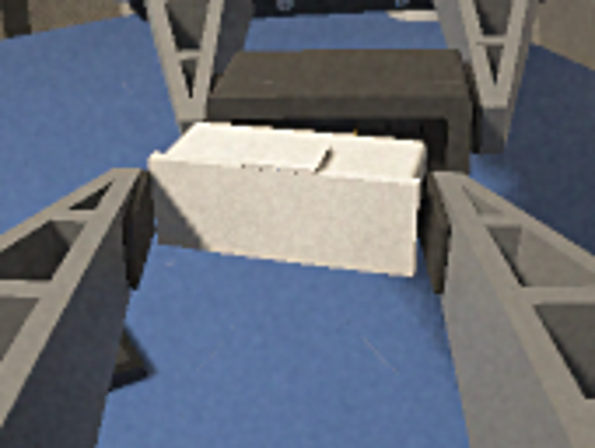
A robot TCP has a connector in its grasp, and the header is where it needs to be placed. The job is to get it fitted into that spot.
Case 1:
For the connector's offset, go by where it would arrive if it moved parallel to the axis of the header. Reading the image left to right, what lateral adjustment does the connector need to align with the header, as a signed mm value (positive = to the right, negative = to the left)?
+4.9 mm

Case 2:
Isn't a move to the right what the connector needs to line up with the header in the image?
Yes

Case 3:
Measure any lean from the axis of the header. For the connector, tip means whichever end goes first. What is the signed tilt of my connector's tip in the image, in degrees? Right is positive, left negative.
8°

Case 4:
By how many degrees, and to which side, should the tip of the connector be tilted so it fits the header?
8° to the left

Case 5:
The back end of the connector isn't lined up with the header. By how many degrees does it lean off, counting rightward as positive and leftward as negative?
-8°

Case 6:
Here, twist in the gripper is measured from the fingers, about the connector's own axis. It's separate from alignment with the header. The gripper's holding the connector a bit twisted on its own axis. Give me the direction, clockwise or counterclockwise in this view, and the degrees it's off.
Counterclockwise, 2°

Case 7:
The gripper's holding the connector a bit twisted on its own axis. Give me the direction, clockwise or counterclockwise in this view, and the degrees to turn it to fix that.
Clockwise, 2°

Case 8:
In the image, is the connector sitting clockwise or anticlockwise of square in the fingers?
anticlockwise

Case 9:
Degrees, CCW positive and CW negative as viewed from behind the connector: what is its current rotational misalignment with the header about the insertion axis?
-2°

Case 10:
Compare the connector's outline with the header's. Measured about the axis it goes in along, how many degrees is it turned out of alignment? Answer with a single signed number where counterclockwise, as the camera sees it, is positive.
-2 degrees

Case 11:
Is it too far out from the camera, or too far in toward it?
Too far in toward the camera, 2.5 mm.

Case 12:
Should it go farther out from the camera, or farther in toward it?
Farther out from the camera, 2.5 mm.

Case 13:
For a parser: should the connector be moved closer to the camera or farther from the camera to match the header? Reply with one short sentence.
It should be moved farther from the camera.
